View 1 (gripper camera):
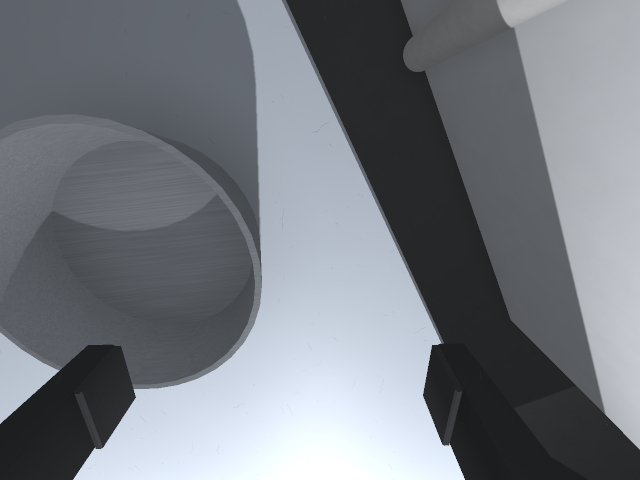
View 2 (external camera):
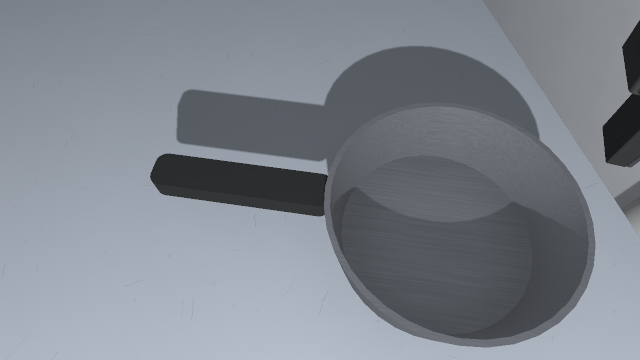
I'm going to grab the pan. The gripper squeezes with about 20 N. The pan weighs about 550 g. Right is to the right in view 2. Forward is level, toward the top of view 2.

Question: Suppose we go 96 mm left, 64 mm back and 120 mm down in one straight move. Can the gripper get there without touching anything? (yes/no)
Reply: no
